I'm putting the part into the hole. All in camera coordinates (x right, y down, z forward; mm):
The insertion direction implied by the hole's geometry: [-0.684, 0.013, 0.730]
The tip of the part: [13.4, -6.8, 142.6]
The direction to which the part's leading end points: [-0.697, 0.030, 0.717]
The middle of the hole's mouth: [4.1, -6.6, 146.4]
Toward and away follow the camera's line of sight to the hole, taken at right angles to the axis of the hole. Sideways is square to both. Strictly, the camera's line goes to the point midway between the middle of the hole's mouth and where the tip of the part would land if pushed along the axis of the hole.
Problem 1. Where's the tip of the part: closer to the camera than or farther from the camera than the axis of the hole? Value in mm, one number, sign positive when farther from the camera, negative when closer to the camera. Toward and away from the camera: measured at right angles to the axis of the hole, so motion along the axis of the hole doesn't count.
4.1

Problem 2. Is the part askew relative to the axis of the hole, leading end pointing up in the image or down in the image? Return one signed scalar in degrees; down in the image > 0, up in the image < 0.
1

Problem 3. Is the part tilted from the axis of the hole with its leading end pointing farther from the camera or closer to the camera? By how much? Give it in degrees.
closer, 1°

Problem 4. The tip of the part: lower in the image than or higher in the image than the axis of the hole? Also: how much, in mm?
lower, 0.2 mm
